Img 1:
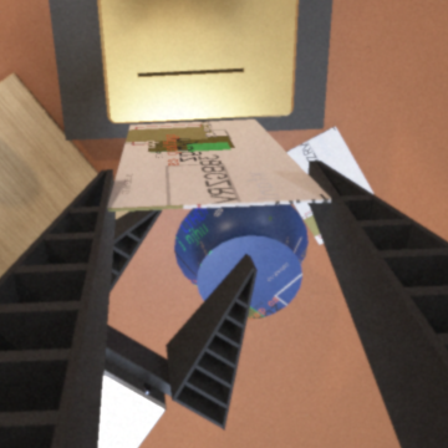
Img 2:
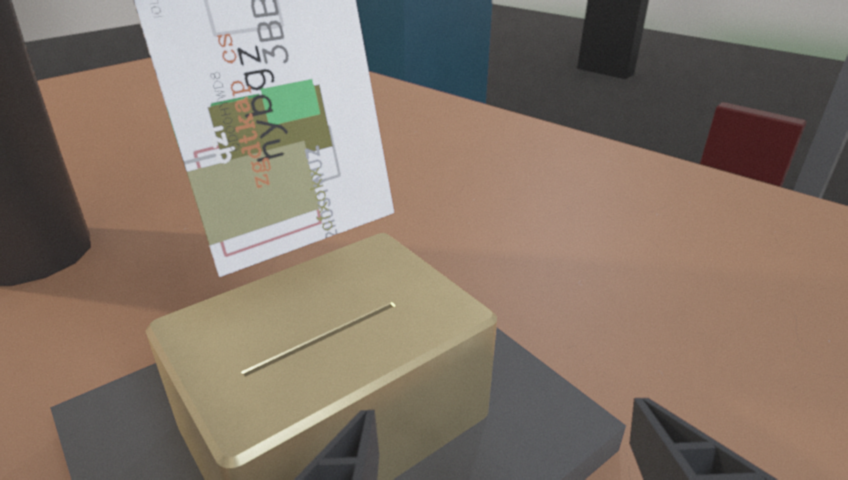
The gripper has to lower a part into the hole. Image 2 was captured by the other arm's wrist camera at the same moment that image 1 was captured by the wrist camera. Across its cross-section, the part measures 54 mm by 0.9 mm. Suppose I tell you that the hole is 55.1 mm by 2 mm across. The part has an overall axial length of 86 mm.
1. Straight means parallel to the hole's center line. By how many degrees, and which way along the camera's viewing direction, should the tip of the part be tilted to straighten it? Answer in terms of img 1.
15° toward the camera
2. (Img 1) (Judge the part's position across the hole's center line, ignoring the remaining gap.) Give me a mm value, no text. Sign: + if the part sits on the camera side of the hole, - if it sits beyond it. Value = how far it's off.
-6.3
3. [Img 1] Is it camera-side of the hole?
No.
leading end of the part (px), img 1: [192, 123]
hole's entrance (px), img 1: [190, 72]
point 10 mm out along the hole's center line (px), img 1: [192, 80]
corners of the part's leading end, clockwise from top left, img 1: [133, 124], [251, 119], [251, 121], [133, 126]
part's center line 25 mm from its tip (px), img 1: [197, 138]
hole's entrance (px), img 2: [324, 336]
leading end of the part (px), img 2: [314, 241]
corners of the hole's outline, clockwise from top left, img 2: [243, 371], [390, 303], [393, 306], [246, 375]
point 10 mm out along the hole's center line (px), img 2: [321, 313]
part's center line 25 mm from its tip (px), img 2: [293, 154]
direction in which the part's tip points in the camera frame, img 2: [0.15, 0.92, 0.35]
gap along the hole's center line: 41.7 mm
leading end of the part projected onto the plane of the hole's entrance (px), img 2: [326, 351]
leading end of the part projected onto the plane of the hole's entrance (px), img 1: [185, 85]
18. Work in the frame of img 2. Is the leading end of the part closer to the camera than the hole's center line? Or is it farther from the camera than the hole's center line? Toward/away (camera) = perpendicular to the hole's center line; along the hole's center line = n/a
closer
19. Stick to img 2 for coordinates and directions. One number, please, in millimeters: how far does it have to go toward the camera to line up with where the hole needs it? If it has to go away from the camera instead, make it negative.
-7.3 mm
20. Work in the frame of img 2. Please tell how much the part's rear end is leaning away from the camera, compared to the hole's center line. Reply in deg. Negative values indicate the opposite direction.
+14
